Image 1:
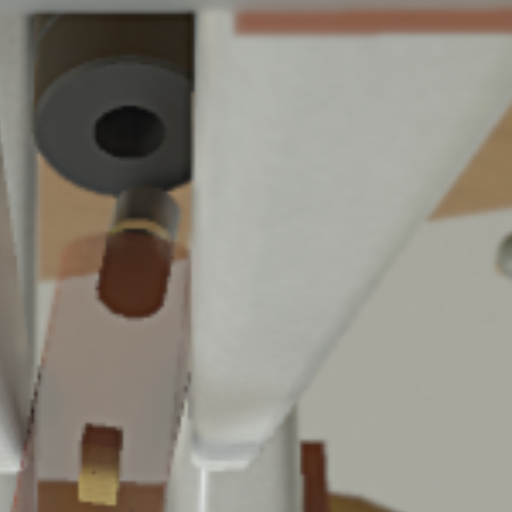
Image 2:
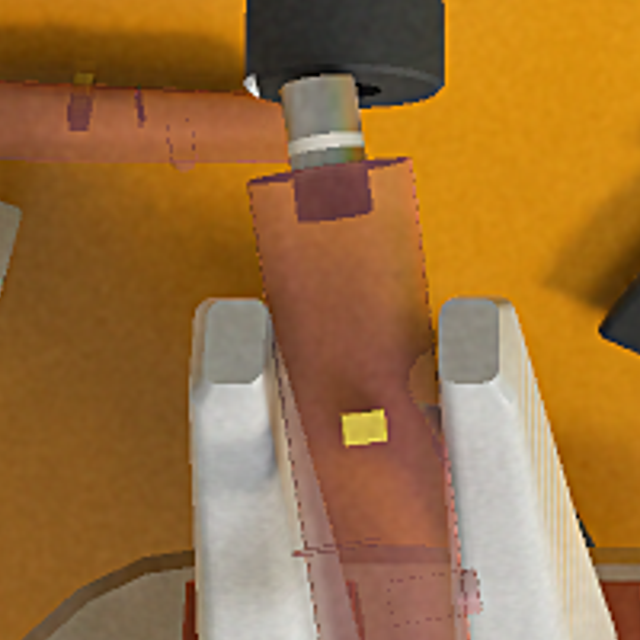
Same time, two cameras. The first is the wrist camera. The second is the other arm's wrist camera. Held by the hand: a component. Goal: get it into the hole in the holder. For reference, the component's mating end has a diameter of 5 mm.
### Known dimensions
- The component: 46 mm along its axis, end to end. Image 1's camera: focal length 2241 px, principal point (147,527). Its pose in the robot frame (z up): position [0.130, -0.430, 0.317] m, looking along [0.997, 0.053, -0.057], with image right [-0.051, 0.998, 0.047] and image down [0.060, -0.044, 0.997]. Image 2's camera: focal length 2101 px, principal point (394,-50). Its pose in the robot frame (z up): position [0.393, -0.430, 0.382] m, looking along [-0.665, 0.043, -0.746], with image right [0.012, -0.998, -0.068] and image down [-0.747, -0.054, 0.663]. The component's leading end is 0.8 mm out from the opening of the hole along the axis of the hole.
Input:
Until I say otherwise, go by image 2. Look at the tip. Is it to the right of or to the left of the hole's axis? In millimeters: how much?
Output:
Left, 1.8 mm
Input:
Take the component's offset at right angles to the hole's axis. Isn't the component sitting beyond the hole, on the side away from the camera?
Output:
No
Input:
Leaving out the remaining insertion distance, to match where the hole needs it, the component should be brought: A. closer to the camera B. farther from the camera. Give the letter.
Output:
B
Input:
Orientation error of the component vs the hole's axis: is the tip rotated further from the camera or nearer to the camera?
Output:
Nearer
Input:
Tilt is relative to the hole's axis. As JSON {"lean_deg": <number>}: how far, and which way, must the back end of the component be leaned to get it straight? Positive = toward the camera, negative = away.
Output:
{"lean_deg": 2}
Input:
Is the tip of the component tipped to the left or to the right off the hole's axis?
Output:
Left
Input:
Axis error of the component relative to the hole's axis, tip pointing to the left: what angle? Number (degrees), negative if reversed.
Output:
8
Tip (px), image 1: (148,209)
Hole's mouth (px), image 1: (129,133)
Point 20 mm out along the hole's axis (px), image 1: (129,343)
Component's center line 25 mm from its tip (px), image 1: (96,461)
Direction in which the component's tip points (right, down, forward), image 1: [0.14, -0.76, 0.63]
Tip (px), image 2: (317,82)
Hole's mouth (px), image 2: (344,90)
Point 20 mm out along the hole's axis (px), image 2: (342,383)
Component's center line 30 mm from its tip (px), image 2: (381,546)
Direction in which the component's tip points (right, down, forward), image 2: [-0.14, -0.97, 0.22]
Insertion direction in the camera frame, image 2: [0.00, -0.96, 0.26]
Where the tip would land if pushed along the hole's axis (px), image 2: (317,70)
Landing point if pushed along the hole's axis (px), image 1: (148,201)
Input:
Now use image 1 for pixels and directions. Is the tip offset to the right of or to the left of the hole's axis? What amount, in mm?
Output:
Right, 1.3 mm
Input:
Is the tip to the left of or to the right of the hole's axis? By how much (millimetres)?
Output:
Right, 1.3 mm
